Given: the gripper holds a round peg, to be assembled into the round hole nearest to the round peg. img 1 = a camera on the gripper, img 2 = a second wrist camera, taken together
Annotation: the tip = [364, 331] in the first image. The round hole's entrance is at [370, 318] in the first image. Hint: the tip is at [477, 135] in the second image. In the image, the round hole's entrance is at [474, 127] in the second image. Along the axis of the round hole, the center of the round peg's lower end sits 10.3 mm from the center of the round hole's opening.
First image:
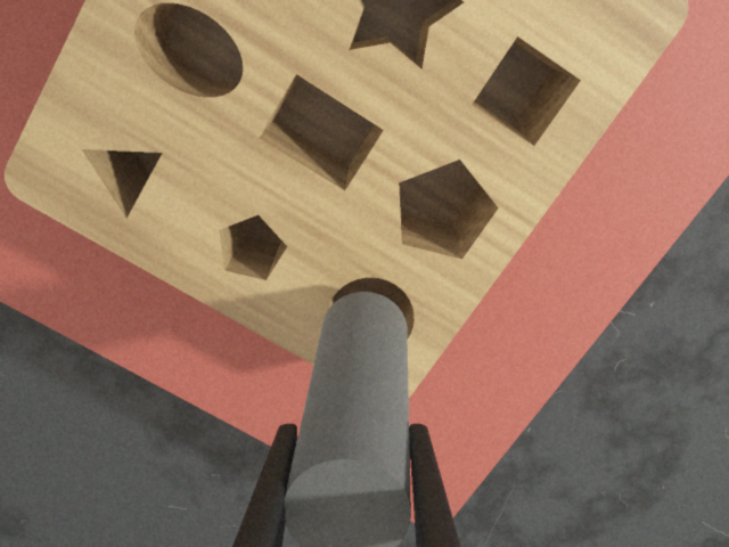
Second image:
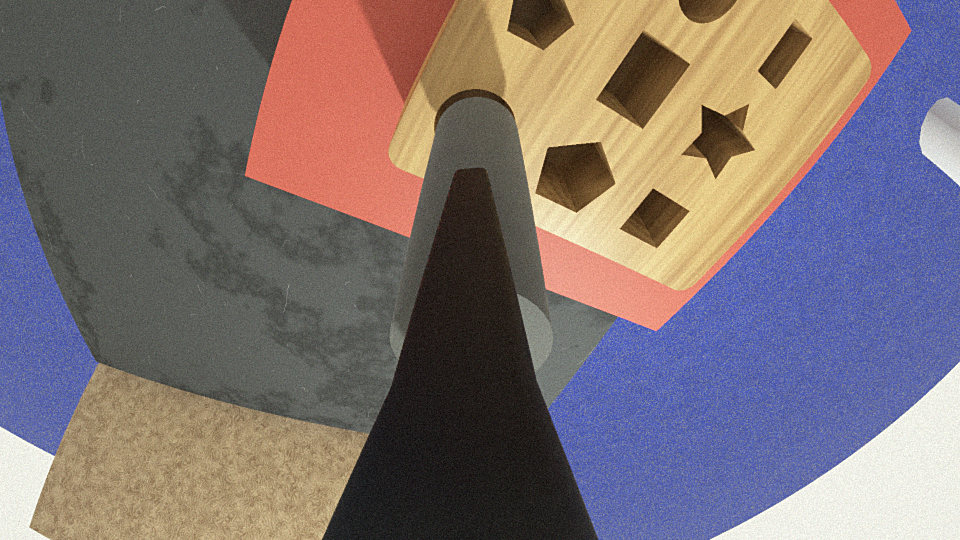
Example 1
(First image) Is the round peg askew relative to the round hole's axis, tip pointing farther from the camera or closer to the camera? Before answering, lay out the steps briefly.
Tip at [364, 331]
50 mm back along its center line: [355, 429]
If it were straight, that would be at [362, 423]
The difference has a component of 6.1 px farther from the camera
At about 3.97 px/mm, that's 6.1 / 3.97 = 1.5 mm
Its back end leans asin(1.5 / 50) = 2° that way, so its tip points closer to the camera
Final answer: closer

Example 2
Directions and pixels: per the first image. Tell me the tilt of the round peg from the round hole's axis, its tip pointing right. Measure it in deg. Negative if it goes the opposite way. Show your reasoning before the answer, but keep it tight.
Tip at [364, 331]
50 mm back along its center line: [355, 429]
If it were straight, that would be at [362, 423]
The difference has a component of 6.9 px left
At about 4.54 px/mm, that's 6.9 / 4.54 = 1.5 mm
Its back end leans asin(1.5 / 50) = 2° that way, so its tip points right
Final answer: 2

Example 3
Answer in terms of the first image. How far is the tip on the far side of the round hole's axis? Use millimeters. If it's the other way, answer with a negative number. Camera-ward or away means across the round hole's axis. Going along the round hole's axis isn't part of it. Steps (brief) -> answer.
The first image: tip at [364, 331], round hole at [370, 318]
The second image: tip at [477, 135], round hole at [474, 127]
Let g be the gap along the axis, d the offset away from the first image's camera, and s the offset to the right in the first image
s ≈ -1.7 mm
In the first image it looks 3.5 mm out along the axis: 0.39 g + 0.92 d + 0.01 s = 3.5
In the second image it looks 0.5 mm across the axis (right is positive): -1.0 d + 0.03 s = 0.5
Solving: g = 10.3 mm, d = -0.6 mm
Final answer: -0.6
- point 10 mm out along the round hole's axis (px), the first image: [370, 332]
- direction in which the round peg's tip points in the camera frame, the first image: [0.03, -0.37, 0.93]
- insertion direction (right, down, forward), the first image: [0.00, -0.34, 0.94]
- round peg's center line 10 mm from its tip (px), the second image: [476, 149]
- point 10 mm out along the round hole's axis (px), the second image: [475, 140]
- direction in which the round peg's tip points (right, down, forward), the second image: [0.01, -0.64, 0.77]
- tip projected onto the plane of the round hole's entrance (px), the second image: [476, 122]
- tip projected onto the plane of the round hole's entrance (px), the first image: [364, 316]

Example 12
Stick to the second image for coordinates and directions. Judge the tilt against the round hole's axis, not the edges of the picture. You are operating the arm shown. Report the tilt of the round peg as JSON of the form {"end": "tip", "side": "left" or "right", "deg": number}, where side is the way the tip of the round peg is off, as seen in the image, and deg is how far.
{"end": "tip", "side": "right", "deg": 2}
